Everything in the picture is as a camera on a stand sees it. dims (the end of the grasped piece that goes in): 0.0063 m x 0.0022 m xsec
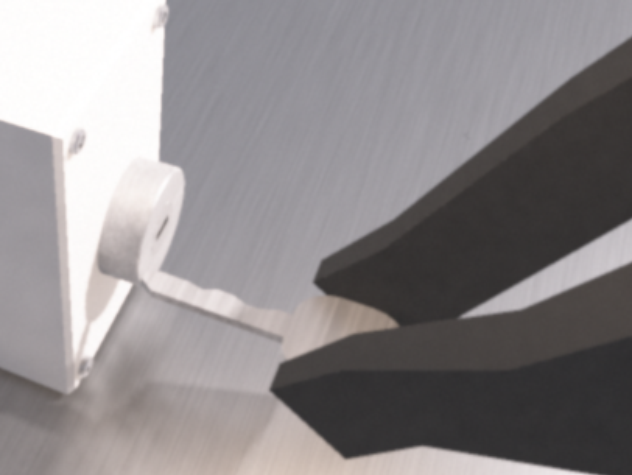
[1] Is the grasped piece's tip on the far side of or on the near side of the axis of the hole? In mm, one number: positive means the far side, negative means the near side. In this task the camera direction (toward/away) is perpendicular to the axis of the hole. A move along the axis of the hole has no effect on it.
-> -2.3
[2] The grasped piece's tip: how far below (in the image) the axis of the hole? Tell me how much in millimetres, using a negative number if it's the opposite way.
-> 11.6
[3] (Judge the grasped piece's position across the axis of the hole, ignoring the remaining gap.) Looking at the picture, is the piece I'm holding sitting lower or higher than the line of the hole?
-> lower
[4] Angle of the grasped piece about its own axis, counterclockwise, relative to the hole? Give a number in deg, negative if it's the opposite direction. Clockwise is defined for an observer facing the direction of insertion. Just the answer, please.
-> -3
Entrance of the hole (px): x=162, y=228
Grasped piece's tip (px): x=143, y=278
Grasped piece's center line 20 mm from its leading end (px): x=232, y=309
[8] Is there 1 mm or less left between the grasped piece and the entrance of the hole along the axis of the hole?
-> Yes
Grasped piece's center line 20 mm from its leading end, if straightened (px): x=232, y=309
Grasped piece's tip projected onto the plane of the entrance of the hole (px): x=142, y=278
